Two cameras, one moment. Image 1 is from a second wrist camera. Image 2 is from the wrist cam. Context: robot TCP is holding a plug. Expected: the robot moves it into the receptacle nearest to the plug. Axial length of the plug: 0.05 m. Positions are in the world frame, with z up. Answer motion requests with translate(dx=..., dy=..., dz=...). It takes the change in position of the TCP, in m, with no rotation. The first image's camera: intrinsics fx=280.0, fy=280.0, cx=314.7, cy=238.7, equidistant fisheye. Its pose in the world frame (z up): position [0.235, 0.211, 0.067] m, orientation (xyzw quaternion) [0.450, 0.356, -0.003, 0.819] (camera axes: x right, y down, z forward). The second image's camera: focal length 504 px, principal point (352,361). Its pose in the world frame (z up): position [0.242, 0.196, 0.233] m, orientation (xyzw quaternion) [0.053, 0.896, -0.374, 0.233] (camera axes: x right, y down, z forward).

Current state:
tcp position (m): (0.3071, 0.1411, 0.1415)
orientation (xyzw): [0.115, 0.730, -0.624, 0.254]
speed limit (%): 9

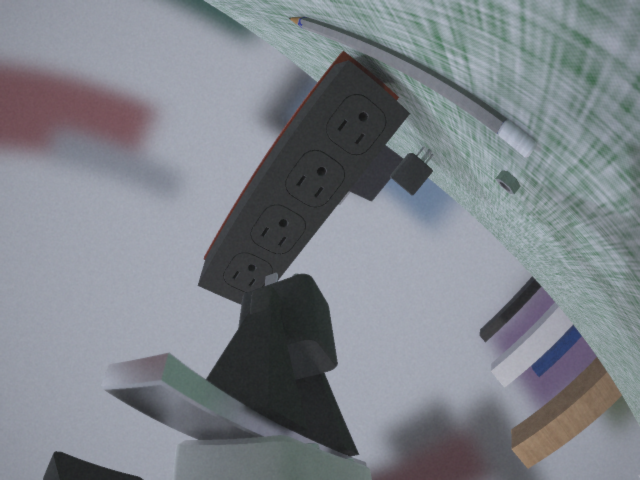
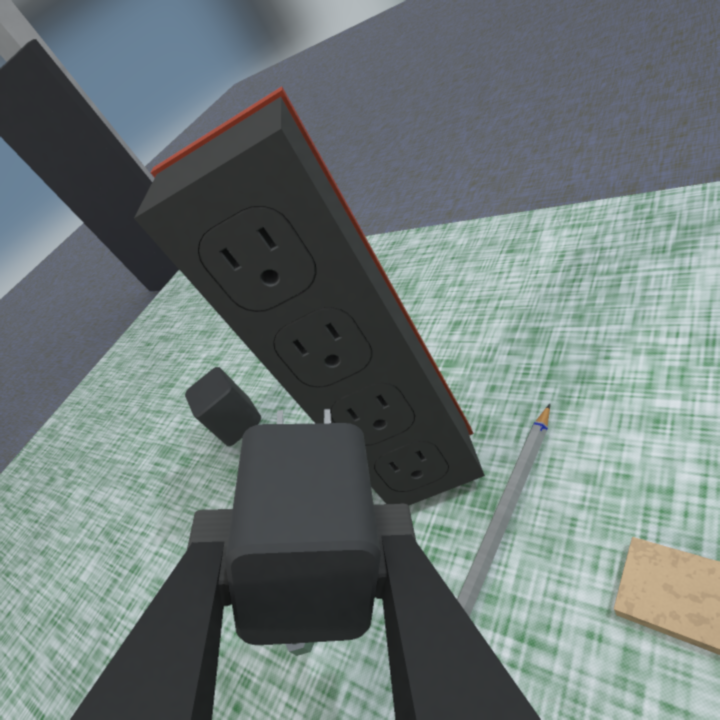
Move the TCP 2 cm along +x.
translate(dx=0.0200, dy=0.0000, dz=0.0000)

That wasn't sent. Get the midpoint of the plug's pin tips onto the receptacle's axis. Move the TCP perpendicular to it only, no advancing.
translate(dx=-0.0064, dy=-0.0014, dz=-0.0053)
